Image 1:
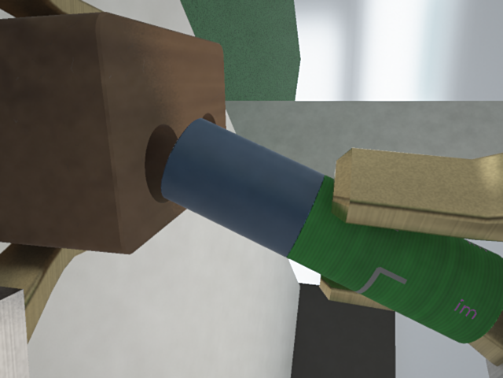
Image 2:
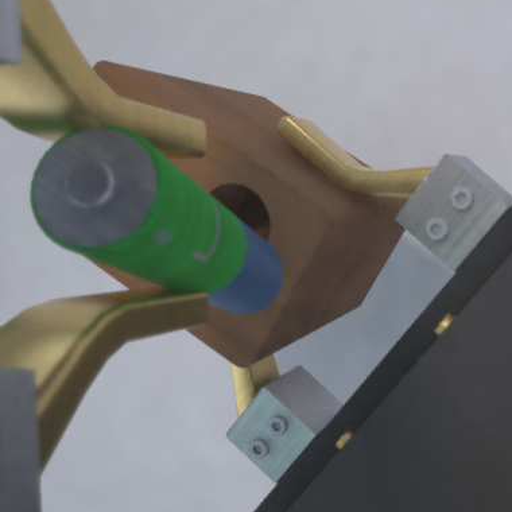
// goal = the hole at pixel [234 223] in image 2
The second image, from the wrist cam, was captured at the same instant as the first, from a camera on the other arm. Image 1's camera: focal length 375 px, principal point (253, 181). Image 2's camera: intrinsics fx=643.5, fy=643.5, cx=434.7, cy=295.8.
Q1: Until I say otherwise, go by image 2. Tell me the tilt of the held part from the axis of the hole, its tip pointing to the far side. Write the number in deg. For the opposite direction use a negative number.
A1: 17

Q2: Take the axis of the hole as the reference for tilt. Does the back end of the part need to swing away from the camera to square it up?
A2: Yes

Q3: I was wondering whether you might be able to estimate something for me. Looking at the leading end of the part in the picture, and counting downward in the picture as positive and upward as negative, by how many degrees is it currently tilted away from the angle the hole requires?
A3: +17°

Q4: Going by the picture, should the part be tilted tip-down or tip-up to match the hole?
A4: tip-up

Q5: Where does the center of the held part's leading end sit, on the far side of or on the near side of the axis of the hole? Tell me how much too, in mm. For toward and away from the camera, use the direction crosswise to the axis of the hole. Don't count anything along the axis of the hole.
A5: near side, 5 mm

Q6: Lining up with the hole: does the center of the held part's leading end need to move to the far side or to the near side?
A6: far side
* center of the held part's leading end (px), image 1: (183, 157)
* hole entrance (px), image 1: (164, 163)
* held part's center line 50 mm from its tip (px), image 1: (477, 297)
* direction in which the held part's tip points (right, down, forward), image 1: [-0.90, -0.42, 0.11]
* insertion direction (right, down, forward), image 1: [-0.97, -0.04, 0.23]
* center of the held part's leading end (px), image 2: (245, 275)
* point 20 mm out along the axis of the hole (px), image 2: (168, 232)
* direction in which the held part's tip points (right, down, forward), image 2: [0.02, 0.15, 0.99]
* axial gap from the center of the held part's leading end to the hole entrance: 9 mm
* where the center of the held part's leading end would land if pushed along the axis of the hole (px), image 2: (269, 268)
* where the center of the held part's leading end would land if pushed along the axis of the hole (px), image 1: (134, 156)

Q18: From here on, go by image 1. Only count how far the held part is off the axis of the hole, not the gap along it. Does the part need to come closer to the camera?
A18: No.

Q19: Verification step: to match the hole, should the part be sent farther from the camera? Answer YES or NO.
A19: YES
